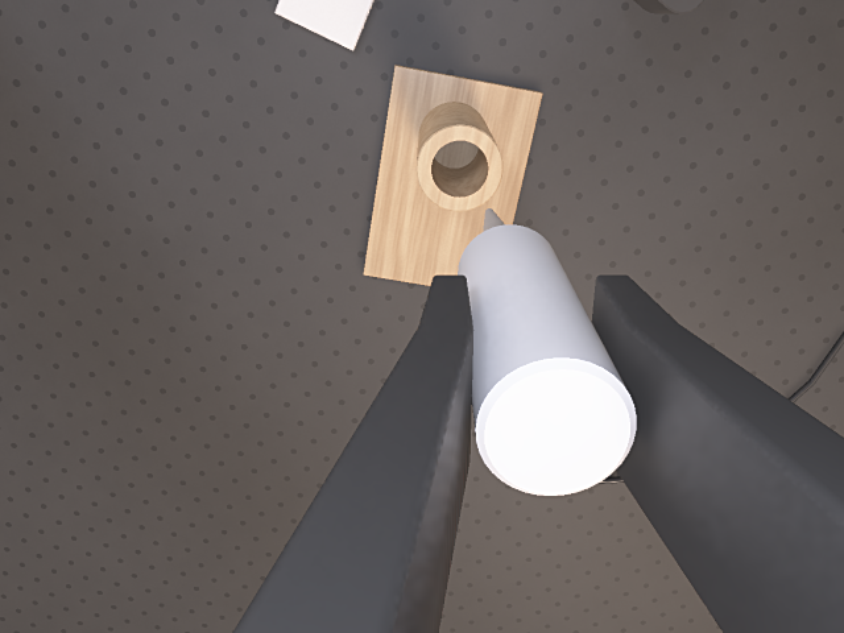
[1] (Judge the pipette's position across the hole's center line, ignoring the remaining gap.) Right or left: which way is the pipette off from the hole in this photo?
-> It's off to the right.

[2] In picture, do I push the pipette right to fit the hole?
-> No

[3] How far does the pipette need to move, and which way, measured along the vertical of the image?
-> 2.6 mm toward the top
